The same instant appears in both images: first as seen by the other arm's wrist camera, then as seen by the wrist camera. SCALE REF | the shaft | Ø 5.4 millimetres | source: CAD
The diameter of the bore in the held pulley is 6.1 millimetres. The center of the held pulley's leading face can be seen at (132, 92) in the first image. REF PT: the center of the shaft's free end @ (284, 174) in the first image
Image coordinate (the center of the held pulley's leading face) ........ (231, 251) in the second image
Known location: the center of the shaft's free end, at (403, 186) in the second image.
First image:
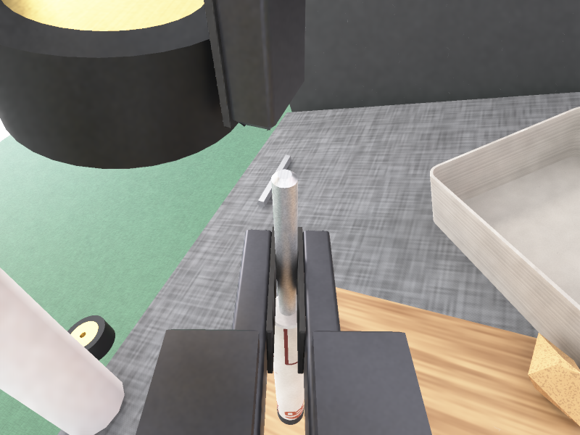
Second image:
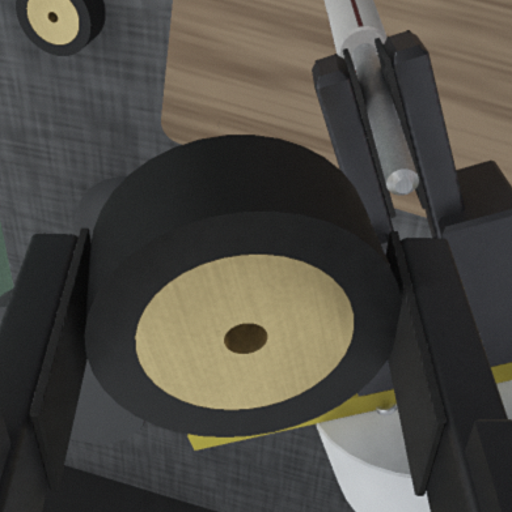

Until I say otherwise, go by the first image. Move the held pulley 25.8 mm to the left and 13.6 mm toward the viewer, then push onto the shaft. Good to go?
No. That move goes the wrong way. Tilt the held pulley's tail end 6 deg to the left and 4 deg away from the viewer, pivoting on its leading end. Shift the held pulley 25.8 mm to the right and 13.6 mm toward the viewer. Then slide it straight on.
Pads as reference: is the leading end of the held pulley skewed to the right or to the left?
Left
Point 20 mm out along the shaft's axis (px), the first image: (282, 82)
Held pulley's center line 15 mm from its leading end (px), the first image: (115, 10)
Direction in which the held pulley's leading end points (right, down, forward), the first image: [-0.11, 0.65, 0.76]
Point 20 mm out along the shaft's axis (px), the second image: (426, 263)
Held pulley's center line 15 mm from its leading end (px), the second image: (242, 318)
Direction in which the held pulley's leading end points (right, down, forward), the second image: [-0.10, -0.60, 0.79]
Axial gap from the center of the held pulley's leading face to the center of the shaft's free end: 14.2 mm
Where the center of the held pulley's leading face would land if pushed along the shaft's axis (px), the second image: (232, 198)
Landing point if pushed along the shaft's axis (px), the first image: (152, 152)
